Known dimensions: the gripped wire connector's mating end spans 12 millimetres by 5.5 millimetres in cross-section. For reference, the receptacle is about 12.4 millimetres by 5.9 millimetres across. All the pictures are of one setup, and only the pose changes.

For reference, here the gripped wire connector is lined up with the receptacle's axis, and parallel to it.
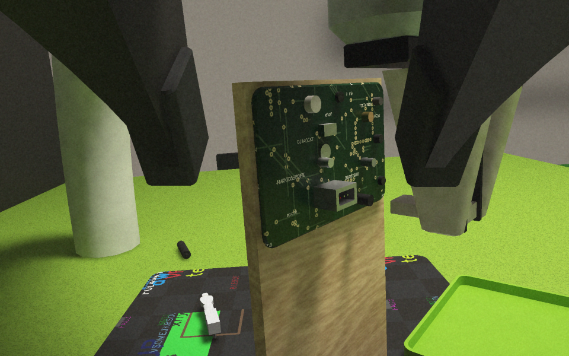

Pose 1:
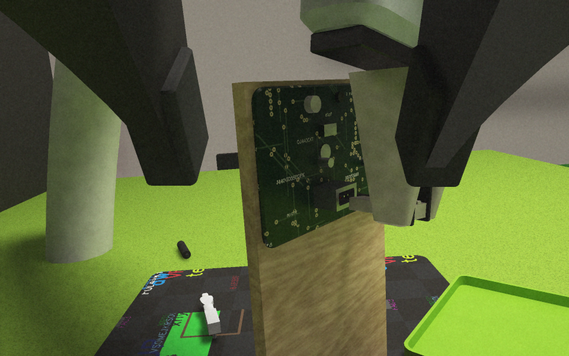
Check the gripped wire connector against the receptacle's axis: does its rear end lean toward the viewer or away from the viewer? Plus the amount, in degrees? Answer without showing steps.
away, 1 degree
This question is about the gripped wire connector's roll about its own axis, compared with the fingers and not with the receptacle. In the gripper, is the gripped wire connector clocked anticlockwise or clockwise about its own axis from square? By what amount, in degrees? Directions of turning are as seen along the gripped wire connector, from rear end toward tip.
0 degrees
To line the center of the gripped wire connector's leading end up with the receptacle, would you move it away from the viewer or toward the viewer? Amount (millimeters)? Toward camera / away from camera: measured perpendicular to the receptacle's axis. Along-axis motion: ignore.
toward, 0.3 mm
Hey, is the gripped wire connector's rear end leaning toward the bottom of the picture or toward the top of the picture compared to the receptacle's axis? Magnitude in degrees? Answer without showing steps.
0 degrees
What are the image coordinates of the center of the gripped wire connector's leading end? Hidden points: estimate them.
(356, 202)
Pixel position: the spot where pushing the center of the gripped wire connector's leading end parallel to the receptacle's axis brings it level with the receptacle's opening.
(346, 201)
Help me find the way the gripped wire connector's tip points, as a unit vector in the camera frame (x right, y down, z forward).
[-0.75, -0.08, 0.65]

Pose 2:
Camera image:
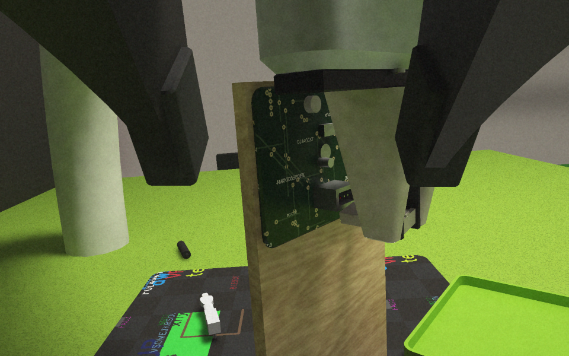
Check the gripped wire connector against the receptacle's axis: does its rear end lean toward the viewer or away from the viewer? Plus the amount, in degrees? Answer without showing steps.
0 degrees
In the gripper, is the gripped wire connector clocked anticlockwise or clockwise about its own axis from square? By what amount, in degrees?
anticlockwise, 10 degrees
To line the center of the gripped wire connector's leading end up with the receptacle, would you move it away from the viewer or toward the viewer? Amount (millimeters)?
away, 2.0 mm
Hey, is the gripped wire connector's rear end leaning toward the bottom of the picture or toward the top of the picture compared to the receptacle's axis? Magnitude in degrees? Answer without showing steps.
0 degrees
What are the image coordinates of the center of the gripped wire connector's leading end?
(346, 212)
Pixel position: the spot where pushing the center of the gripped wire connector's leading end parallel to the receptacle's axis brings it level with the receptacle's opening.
(342, 211)
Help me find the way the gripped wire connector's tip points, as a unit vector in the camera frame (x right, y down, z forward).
[-0.74, -0.08, 0.67]

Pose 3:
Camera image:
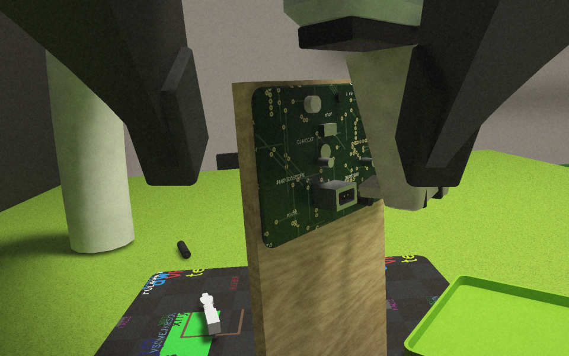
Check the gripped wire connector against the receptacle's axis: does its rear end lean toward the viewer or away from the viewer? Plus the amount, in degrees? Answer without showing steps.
toward, 3 degrees
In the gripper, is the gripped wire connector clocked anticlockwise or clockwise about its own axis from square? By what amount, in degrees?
anticlockwise, 13 degrees
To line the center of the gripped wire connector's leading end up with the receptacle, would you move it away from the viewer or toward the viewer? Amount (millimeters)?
away, 0.6 mm
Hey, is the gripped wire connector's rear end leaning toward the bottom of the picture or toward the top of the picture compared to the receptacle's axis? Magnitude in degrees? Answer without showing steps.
up, 1 degree
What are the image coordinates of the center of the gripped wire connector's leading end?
(366, 185)
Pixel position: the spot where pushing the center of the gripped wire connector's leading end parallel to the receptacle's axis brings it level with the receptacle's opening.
(347, 183)
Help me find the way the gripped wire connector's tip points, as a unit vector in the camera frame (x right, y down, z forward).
[-0.70, -0.05, 0.71]

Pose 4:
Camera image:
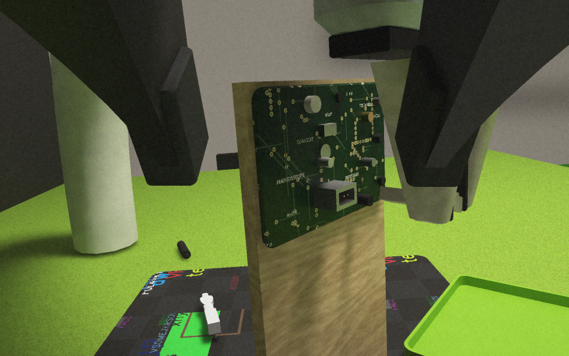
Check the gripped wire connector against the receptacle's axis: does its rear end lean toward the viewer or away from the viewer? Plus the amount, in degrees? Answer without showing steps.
0 degrees
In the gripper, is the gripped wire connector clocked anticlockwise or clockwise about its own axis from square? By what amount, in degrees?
clockwise, 20 degrees
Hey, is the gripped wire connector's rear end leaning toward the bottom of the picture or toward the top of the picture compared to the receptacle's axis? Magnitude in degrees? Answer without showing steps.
0 degrees
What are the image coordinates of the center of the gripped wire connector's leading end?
(386, 194)
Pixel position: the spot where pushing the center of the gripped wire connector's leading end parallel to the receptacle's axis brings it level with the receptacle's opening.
(347, 189)
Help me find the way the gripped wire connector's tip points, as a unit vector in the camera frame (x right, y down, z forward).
[-0.74, -0.08, 0.67]

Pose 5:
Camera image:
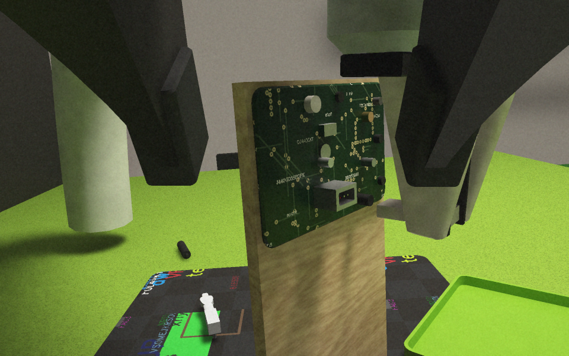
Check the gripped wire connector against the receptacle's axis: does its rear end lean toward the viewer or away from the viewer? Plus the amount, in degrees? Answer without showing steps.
away, 3 degrees
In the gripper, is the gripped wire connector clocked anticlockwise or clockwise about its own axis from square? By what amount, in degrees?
0 degrees
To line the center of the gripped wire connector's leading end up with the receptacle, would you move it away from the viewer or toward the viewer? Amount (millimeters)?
toward, 0.8 mm
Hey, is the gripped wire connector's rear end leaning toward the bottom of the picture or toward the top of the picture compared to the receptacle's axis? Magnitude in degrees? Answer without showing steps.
up, 1 degree
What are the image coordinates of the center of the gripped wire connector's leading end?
(382, 207)
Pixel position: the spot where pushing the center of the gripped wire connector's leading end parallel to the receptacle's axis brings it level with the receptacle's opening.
(347, 202)
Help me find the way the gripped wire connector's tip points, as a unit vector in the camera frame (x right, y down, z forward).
[-0.77, -0.07, 0.63]
